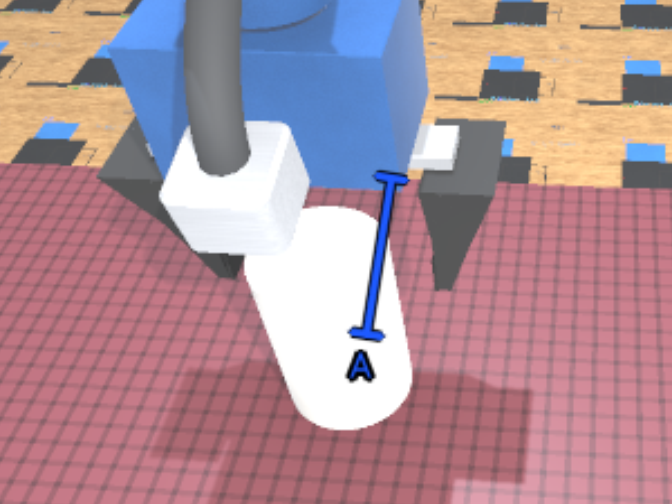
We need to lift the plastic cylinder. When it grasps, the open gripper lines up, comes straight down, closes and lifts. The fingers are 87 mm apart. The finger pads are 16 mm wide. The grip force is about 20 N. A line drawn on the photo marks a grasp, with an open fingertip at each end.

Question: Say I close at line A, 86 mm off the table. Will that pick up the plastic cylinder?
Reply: No.
